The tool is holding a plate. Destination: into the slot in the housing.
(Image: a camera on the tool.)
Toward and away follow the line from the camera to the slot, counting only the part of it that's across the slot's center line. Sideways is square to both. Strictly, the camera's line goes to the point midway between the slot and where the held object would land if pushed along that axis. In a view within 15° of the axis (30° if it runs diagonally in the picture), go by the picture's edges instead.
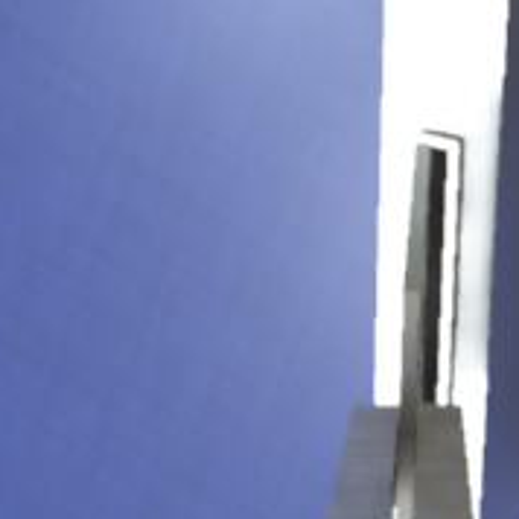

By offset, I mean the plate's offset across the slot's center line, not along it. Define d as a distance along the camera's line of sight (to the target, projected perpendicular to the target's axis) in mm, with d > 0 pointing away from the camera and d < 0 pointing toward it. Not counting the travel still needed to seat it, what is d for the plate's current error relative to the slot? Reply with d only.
-6
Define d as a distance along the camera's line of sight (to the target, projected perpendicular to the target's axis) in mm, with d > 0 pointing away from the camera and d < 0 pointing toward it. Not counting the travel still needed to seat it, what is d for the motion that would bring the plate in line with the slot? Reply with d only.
6
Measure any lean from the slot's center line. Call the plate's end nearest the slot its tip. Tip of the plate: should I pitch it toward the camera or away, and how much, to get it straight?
Toward, 16°
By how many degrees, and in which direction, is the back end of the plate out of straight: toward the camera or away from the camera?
16°, toward the camera
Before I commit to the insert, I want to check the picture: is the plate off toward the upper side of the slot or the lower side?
It's off toward the upper side in the picture.
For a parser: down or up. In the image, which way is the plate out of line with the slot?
up
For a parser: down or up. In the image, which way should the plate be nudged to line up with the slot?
down
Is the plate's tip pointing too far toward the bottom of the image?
No
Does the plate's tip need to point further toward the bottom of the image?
Yes
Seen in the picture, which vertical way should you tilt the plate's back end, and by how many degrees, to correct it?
Up, 20°
